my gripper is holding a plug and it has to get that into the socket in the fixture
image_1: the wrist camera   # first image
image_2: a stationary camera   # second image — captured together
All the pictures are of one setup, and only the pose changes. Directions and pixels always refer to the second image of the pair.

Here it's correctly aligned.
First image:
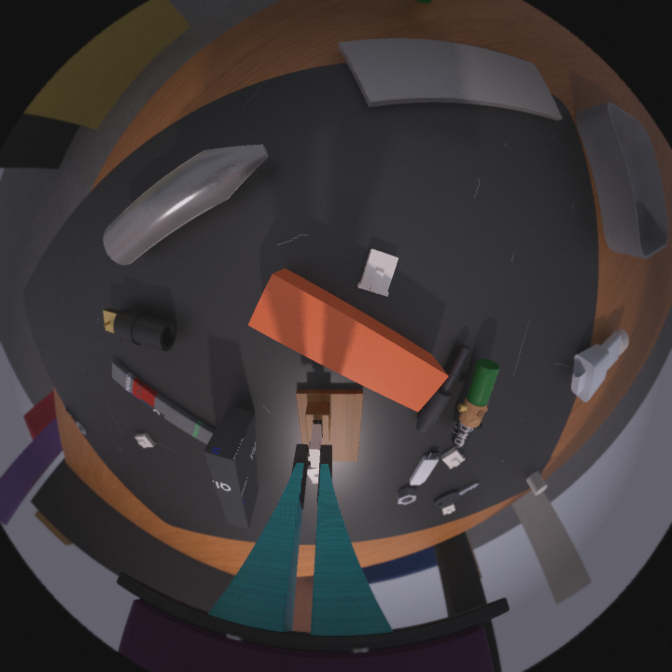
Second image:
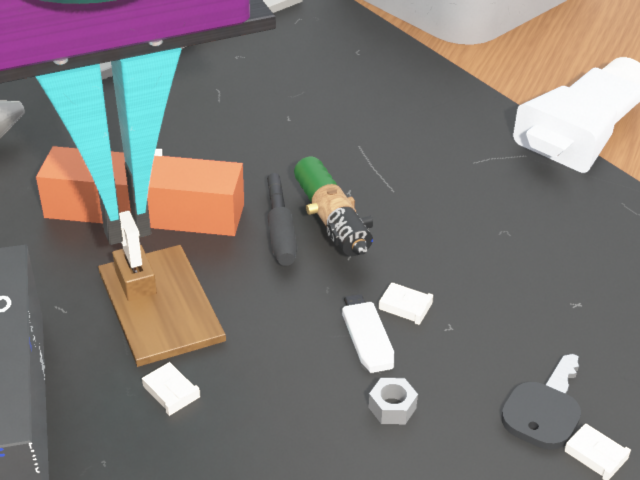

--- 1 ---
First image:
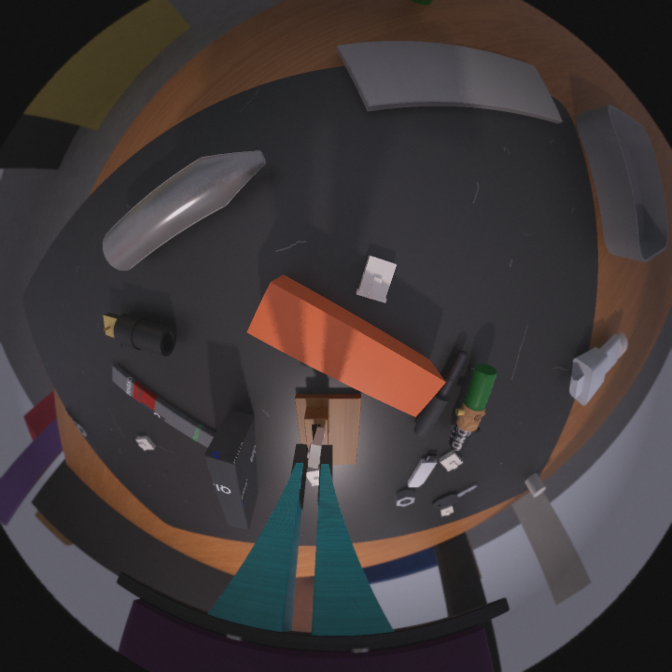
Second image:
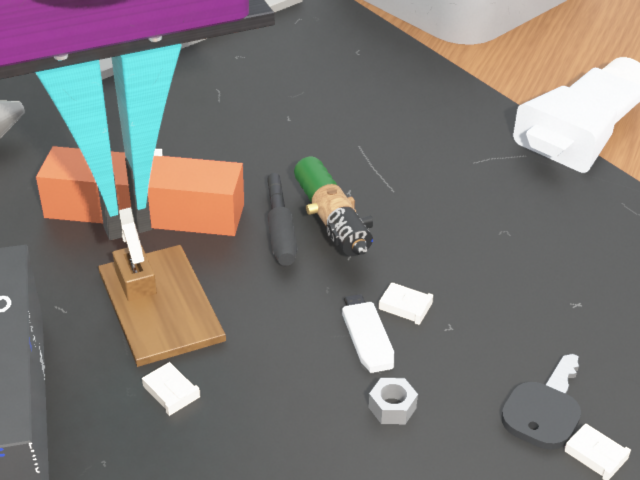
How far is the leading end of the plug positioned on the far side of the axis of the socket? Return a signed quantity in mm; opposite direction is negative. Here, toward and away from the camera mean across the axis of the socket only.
0.3

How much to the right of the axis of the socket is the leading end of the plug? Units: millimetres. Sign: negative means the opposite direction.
2.1

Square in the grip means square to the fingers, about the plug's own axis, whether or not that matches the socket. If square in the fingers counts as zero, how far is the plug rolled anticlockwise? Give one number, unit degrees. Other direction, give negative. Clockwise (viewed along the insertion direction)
-9

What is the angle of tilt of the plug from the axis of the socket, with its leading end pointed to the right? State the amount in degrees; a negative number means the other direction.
7
